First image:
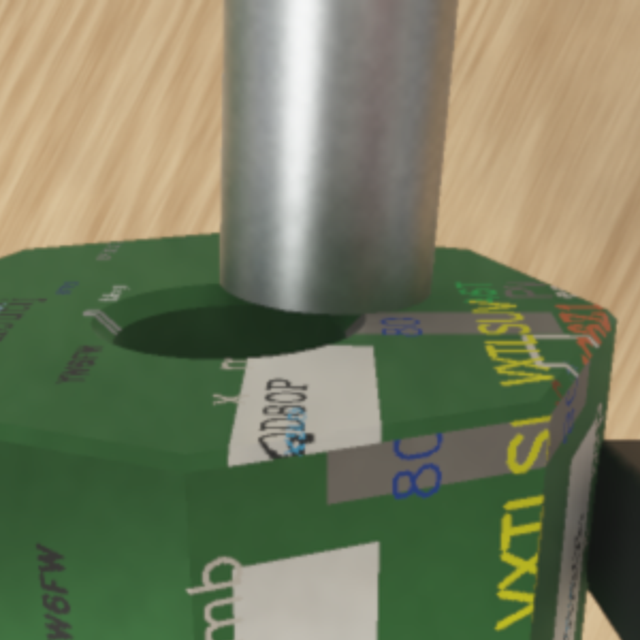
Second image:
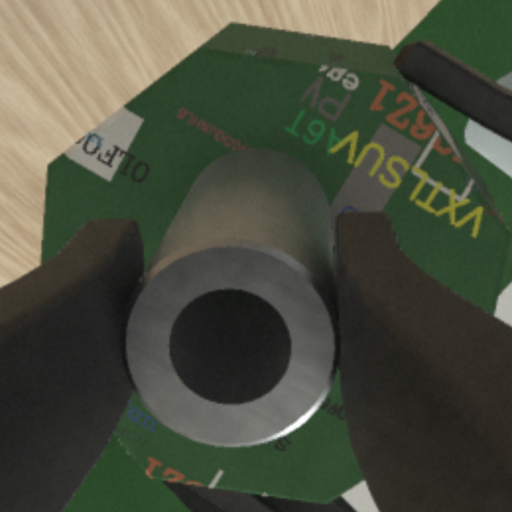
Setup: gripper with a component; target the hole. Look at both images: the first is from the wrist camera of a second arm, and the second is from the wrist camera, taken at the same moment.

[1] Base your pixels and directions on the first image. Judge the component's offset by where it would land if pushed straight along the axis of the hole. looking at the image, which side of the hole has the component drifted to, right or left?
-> right
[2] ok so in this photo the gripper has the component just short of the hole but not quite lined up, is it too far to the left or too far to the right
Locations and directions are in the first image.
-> too far to the right
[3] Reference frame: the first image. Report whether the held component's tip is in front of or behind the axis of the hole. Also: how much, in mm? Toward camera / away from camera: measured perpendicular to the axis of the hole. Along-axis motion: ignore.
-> Behind, 10.1 mm
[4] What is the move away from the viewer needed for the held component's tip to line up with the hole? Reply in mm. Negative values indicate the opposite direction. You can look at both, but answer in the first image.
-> -10.1
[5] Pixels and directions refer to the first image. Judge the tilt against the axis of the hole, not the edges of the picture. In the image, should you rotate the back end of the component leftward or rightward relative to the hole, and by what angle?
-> Leftward, 3°
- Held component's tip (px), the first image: (325, 283)
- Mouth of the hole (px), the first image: (229, 317)
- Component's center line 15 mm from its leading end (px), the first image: (333, 140)
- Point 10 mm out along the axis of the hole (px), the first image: (225, 217)
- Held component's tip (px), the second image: (257, 220)
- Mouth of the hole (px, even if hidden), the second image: (284, 300)
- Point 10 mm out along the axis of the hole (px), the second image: (280, 321)
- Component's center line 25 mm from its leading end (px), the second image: (248, 260)
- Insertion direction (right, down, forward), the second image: [0.04, -0.30, 0.95]
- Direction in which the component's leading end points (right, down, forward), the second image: [0.00, -0.26, 0.97]
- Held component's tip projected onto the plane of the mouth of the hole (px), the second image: (257, 218)
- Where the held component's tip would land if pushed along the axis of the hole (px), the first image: (325, 290)
